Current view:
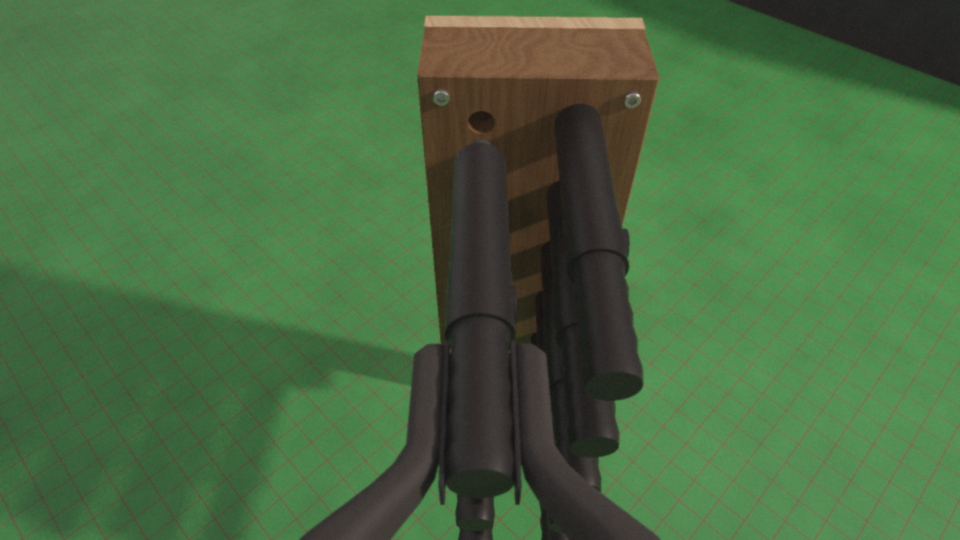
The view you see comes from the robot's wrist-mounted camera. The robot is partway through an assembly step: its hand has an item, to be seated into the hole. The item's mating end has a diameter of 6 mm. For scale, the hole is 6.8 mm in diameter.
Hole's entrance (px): (481,122)
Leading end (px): (479,149)
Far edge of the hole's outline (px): (481,133)
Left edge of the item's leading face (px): (467,149)
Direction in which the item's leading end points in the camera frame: [0.00, -0.73, 0.68]
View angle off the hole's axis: 35°
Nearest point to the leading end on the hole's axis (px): (480,157)
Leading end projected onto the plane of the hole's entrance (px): (481,114)
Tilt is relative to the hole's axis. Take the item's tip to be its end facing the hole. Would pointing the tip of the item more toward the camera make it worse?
No
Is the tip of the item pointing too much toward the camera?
No
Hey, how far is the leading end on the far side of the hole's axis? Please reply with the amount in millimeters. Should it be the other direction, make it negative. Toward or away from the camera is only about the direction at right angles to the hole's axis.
-2
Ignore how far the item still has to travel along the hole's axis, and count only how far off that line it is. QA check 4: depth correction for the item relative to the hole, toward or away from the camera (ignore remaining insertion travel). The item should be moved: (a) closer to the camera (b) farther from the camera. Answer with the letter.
b
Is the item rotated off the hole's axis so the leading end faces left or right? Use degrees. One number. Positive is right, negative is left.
-1
